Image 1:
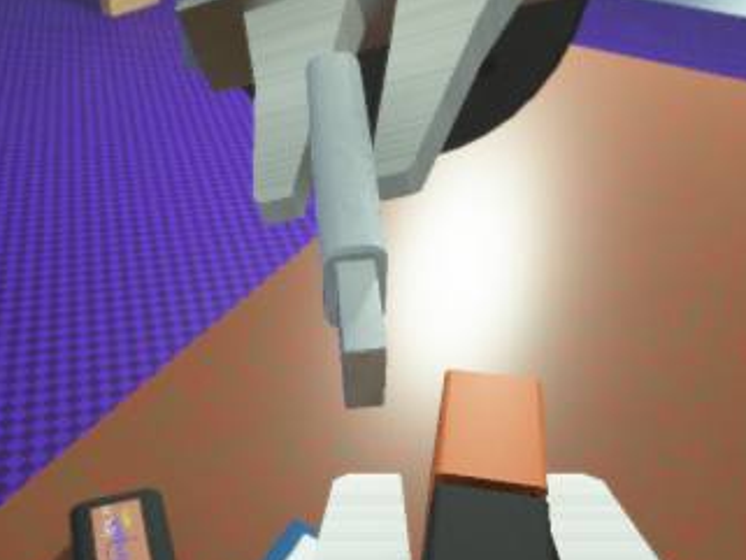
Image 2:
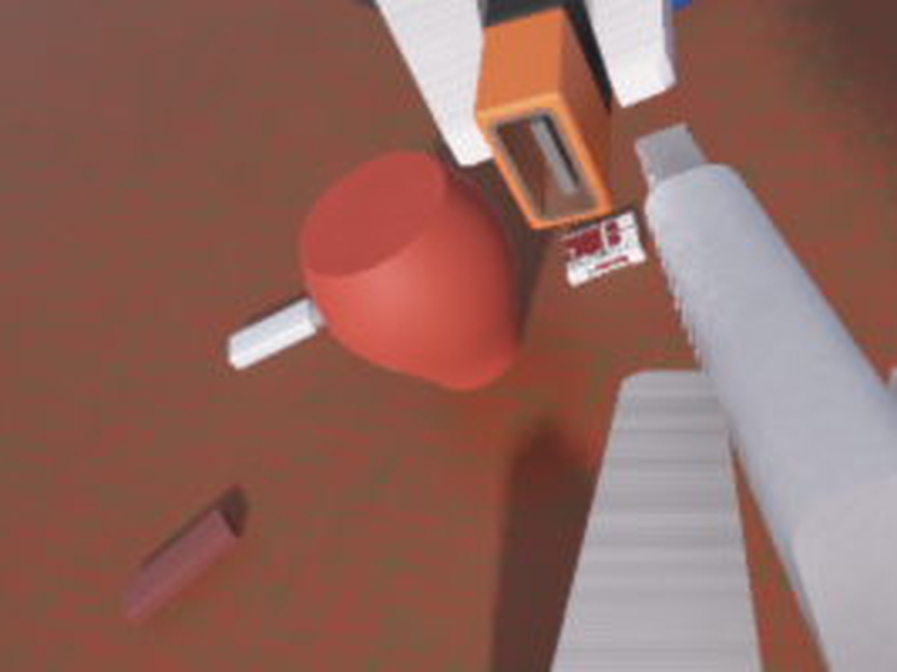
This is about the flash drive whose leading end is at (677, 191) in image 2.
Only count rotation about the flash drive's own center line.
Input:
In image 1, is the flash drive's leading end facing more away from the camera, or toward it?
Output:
Toward
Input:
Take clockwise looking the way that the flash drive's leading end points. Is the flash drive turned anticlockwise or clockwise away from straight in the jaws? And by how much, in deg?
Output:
17.6 degrees anticlockwise
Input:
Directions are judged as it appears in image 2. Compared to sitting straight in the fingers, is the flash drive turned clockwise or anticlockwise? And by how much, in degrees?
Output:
17.6 degrees anticlockwise
